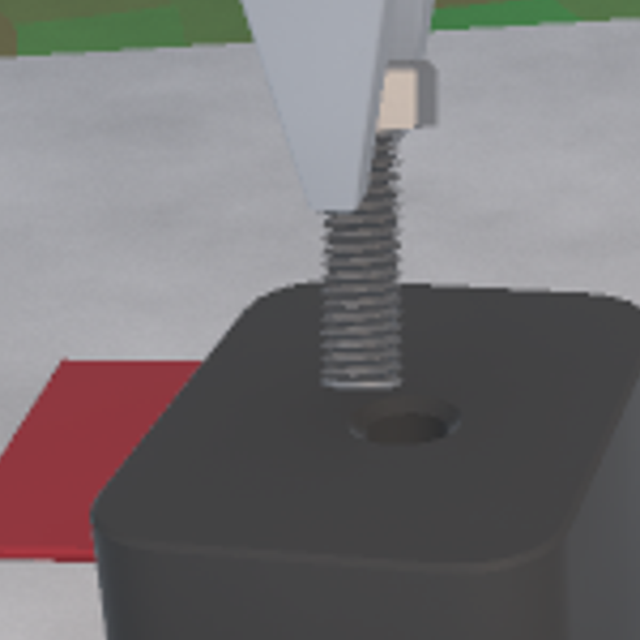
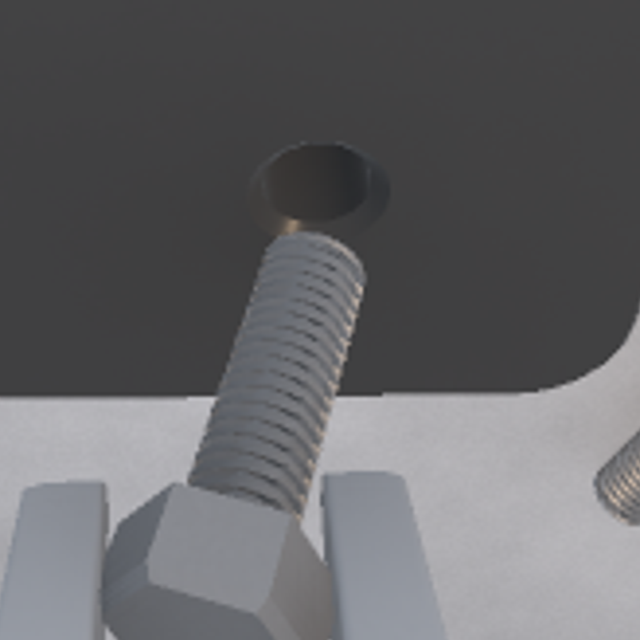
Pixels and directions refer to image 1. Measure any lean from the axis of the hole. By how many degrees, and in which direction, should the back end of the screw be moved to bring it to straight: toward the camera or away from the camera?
17.0°, toward the camera

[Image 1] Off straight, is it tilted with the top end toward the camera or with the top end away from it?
Top away

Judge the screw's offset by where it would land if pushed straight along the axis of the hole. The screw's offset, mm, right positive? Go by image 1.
-4.8 mm

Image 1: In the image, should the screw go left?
No

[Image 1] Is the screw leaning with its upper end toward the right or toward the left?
Its upper end is leaning toward the right.

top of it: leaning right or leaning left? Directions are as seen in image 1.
right

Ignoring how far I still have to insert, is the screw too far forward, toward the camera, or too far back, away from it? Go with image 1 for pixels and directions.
It's too far back.

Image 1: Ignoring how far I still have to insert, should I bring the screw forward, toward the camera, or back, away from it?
I should bring it forward.

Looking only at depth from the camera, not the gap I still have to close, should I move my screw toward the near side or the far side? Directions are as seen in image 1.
Toward the near side.
